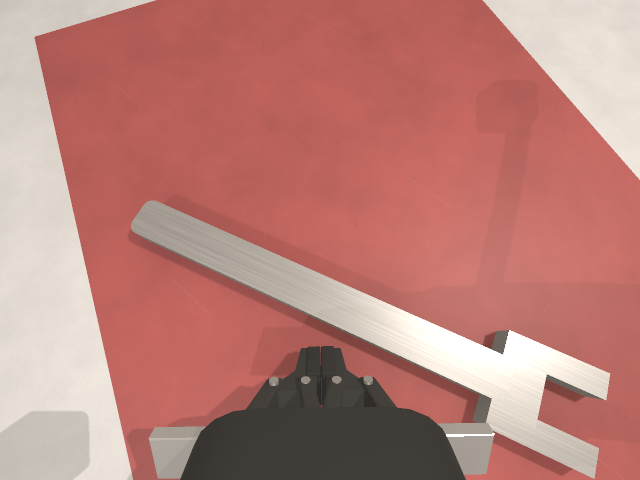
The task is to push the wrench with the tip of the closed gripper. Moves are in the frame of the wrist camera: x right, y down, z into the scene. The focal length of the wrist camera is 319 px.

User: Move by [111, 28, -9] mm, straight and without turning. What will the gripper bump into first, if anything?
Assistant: The wrench
